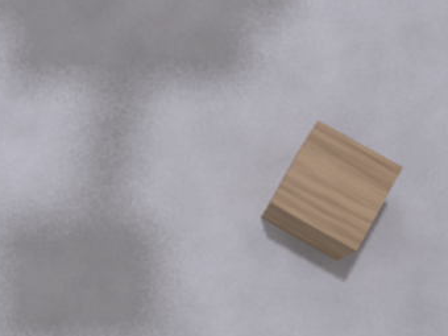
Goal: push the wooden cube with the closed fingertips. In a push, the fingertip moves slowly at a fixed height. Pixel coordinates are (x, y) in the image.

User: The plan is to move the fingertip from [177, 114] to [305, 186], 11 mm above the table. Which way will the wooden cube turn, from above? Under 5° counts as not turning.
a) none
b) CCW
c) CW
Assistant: a
